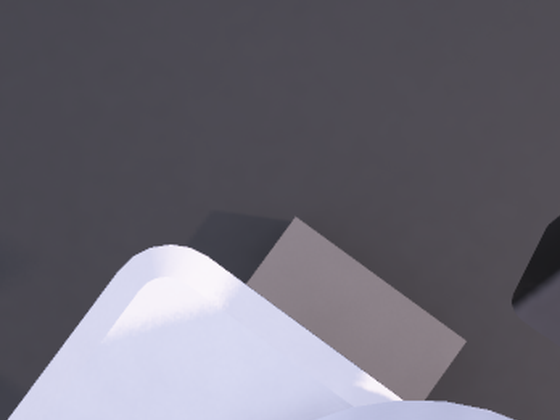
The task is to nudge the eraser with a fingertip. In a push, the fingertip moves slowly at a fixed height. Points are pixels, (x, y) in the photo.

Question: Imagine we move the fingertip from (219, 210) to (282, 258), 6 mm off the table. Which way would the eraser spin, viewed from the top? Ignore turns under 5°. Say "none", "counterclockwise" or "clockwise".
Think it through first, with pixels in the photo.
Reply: In the photo, it goes mostly right.
The center of mass is at (353, 312).
The push's line passes through the center of mass.
Pushing right, through the center of mass, slides it with almost no turn.
Answer: none
